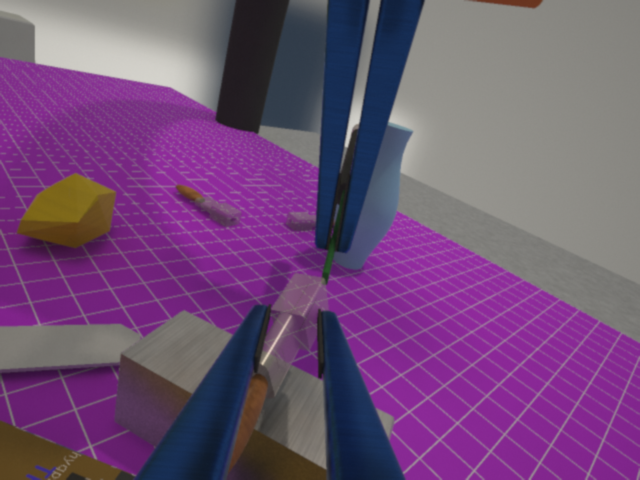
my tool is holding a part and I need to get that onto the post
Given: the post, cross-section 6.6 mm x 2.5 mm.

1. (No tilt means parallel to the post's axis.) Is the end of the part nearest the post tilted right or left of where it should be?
right
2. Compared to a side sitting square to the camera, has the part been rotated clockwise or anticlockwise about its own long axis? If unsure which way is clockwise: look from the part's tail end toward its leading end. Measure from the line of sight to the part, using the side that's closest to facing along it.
Anticlockwise
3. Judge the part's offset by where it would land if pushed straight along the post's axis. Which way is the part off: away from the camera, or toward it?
toward
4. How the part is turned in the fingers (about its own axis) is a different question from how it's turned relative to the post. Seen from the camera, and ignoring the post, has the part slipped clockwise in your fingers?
No
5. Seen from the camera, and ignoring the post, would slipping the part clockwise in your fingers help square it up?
Yes
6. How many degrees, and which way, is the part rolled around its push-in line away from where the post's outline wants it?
11.4° counterclockwise.
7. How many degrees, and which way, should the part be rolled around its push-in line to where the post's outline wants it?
11.4° clockwise.
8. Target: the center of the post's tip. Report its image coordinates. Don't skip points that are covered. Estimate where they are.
[324, 278]
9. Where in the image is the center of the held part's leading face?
[312, 292]
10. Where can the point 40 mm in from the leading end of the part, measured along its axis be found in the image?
[256, 389]
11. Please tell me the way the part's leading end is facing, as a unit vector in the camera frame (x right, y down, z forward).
[0.36, -0.55, 0.76]
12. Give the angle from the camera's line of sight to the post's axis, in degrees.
43.7°
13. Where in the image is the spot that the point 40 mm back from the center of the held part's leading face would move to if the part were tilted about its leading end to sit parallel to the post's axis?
[283, 398]
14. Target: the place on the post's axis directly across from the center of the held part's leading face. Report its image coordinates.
[319, 302]
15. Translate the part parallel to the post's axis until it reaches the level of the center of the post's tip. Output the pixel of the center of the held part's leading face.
[318, 268]
